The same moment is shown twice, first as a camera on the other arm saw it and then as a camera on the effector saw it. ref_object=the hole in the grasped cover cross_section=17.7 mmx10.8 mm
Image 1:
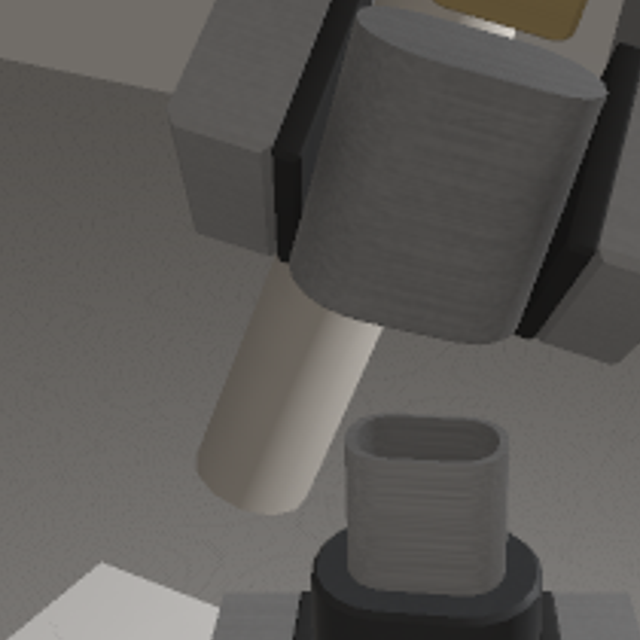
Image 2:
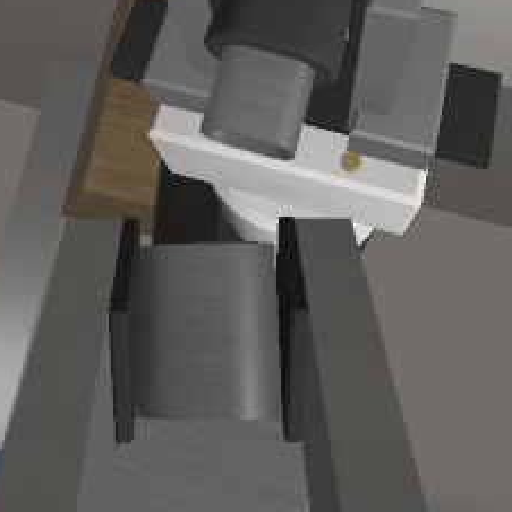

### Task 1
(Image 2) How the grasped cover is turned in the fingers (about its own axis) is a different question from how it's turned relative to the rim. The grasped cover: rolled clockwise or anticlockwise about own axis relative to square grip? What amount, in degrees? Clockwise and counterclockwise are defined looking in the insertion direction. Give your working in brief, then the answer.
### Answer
Across its leading end, its midline runs from (142, 247) to (274, 243)
Square in the fingers, that would run from (140, 246) to (274, 244)
So it's rolled about 12° anticlockwise
Answer: anticlockwise, 12°
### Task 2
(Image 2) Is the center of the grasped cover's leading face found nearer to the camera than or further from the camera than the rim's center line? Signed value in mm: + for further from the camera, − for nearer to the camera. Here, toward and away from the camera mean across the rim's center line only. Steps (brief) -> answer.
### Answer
Image 2: leading end at (207, 245), rim at (246, 143)
Image 1: leading end at (404, 292), rim at (426, 438)
Let g be the gap along the axis, d the offset away from image 2's camera, and s the offset to the right in image 2
s ≈ -1.6 mm
In image 2 it looks 16.9 mm out along the axis: 0.97 g + 0.24 d = 16.9
In image 1 it looks 13.0 mm out along the axis: 0.87 g - 0.49 d - 0.07 s = 13.0
Solving: g = 16.6 mm, d = 3.2 mm
Answer: 3.2
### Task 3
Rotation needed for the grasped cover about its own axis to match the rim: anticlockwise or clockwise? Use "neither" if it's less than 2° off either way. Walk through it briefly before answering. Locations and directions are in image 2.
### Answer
Across its leading end, its midline runs from (142, 247) to (274, 243)
Matched to the rim, that would run from (140, 246) to (274, 244)
So it's rolled about 11° anticlockwise
Answer: clockwise
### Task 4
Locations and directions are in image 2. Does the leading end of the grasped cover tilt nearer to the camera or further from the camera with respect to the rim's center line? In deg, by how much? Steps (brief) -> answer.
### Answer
If it were straight, the grasped cover would be seen about 83° from end-on
It's seen about 87° from end-on
Its tail end leans 87 - 83 = 4° further from the camera, so its leading end points nearer to the camera
Answer: nearer, 4°
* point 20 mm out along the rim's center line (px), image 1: (427, 246)
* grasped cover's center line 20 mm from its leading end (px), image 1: (471, 87)
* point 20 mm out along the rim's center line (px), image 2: (212, 268)
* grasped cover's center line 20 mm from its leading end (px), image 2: (209, 387)
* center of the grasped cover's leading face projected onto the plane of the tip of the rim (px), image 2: (235, 145)
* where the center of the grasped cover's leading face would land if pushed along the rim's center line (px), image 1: (405, 453)
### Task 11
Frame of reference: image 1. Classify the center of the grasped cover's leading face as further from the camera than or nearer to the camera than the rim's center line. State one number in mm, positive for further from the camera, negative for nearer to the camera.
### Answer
-2.9
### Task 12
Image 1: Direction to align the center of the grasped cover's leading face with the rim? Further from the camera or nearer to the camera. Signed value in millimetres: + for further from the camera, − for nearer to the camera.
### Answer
2.9
